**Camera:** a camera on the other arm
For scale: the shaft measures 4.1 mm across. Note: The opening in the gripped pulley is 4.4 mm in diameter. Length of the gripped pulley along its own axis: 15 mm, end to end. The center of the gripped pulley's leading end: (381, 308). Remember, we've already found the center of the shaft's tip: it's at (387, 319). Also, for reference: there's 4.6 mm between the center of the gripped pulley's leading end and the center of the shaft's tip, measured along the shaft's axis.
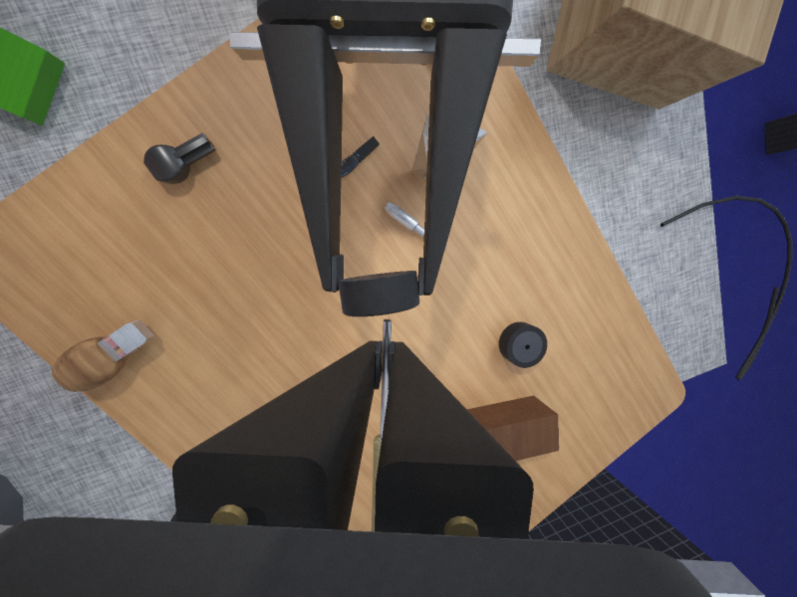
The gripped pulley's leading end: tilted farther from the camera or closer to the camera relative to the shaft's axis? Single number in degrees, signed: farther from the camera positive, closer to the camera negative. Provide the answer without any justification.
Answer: -1
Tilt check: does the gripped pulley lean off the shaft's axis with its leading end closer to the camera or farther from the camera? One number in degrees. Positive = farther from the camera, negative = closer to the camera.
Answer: -1
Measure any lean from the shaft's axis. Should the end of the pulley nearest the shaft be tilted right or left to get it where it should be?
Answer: left
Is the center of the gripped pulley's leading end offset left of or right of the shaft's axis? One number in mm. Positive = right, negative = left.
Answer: -2.8
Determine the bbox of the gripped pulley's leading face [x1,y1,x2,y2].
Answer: [342, 301, 420, 317]
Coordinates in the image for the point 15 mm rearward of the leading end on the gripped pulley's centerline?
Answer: (377, 276)
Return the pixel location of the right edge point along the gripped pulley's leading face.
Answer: (419, 303)
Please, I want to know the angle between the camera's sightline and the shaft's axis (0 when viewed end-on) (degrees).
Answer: 77°
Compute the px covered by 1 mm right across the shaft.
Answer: 2.2
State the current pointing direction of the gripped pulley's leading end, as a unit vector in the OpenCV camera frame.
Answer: [0.12, 0.98, 0.14]
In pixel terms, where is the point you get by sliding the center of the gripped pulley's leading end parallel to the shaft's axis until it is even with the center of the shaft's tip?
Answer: (381, 318)
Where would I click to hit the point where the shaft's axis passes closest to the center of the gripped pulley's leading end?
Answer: (387, 309)
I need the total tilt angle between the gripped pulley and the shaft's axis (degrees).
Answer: 9°
